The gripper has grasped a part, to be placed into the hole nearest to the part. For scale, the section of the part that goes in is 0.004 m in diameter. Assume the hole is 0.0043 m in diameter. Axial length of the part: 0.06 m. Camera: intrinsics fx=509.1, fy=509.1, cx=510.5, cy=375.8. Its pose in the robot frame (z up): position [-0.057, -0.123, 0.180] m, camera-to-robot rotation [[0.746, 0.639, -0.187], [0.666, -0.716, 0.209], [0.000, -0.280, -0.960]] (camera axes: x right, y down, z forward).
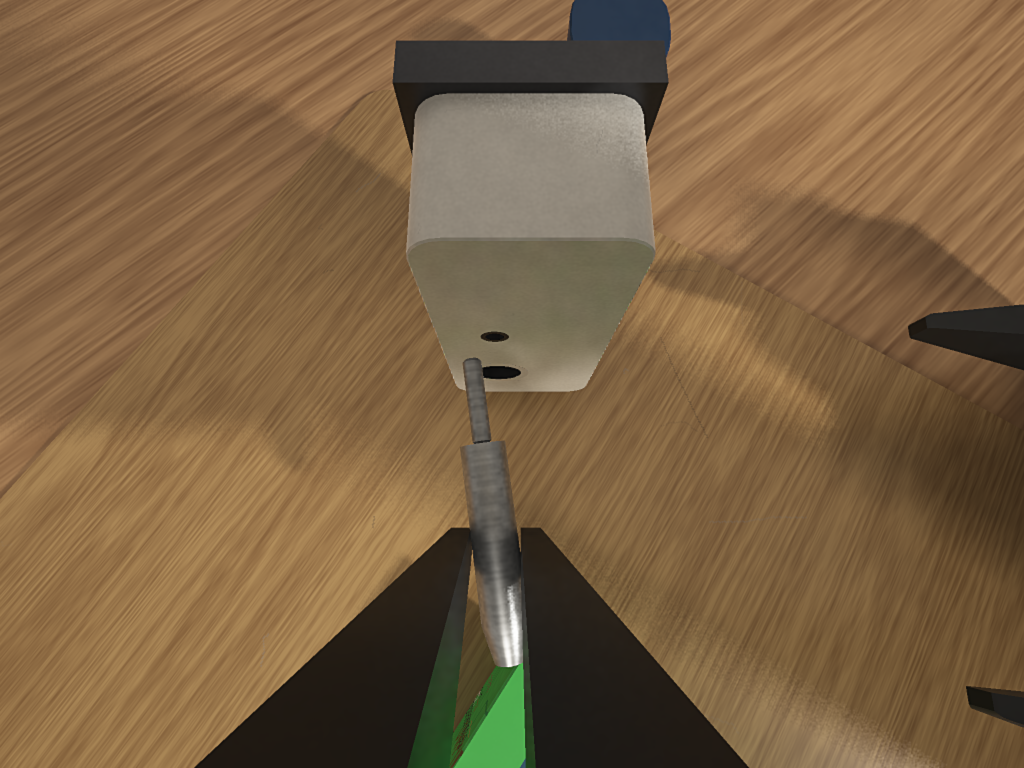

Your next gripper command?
Swing the part's rear end 8° left and 6° towards the camera, pivoting on its tip. Shift the part 5.0 mm right and 5.7 mm away from the camera. Then slide it straight in.
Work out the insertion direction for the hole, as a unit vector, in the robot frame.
[-0.67, 0.75, 0.00]
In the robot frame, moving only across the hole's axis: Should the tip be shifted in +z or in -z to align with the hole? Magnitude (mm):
6.0 mm -z
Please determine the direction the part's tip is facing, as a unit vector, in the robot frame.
[-0.76, 0.64, 0.11]
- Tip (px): [471, 359]
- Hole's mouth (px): [494, 336]
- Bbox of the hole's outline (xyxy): [485, 333, 504, 340]
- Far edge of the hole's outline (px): [494, 340]
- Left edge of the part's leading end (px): [464, 360]
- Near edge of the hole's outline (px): [495, 333]
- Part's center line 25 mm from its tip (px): [486, 478]
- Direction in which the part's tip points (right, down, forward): [-0.14, -0.98, 0.17]
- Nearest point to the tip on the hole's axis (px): [494, 367]
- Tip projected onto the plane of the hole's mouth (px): [472, 326]
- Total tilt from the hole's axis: 10°
